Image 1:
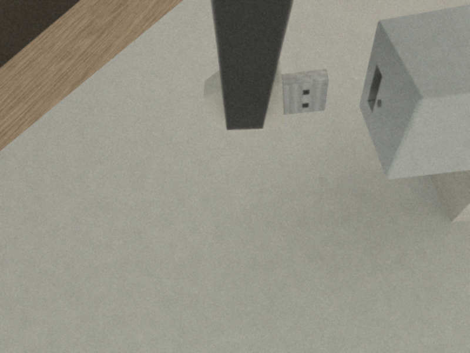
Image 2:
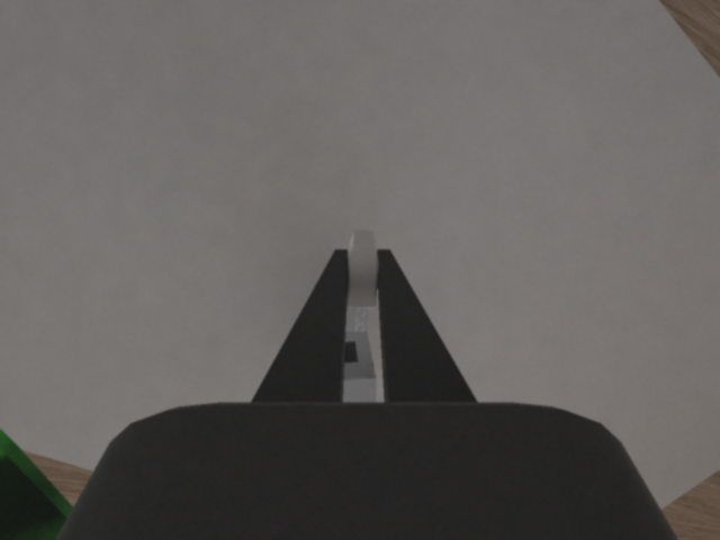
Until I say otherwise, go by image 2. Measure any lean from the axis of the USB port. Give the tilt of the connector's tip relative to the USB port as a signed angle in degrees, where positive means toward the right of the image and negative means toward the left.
-3°
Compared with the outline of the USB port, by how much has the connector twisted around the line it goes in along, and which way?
Clockwise, 6°.
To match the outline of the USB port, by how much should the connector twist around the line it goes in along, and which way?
Anticlockwise, 6°.
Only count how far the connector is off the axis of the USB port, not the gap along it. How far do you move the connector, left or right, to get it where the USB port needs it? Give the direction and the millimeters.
3.9 mm left
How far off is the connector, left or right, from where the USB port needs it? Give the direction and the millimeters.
3.9 mm right
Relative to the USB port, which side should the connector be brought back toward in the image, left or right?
Left
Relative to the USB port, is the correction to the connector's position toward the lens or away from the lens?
Toward the lens
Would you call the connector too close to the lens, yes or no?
No
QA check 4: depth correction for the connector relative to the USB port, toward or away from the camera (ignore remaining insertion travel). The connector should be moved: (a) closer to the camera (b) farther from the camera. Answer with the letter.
a
